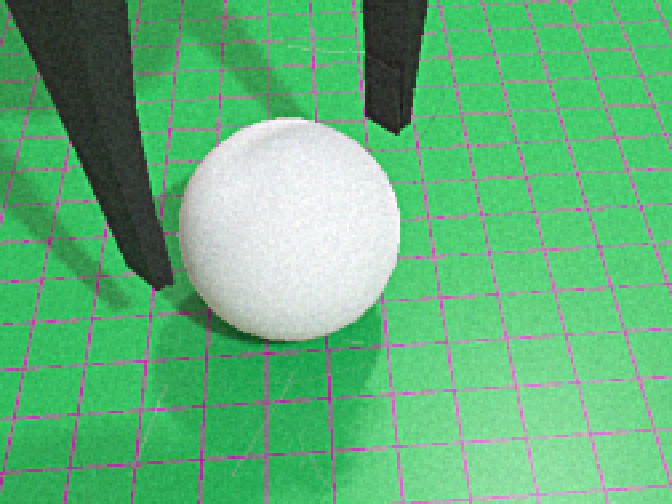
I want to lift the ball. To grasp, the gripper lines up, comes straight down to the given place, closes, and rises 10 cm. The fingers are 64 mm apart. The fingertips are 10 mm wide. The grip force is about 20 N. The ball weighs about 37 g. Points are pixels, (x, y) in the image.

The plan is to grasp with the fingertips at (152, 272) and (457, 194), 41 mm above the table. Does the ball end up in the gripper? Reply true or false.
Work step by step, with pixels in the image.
Way in: clear.
The fingers overlap it by 5 mm from their tips.
They meet a corner or a slope.
That's too steep for friction to hold.
Answer: false
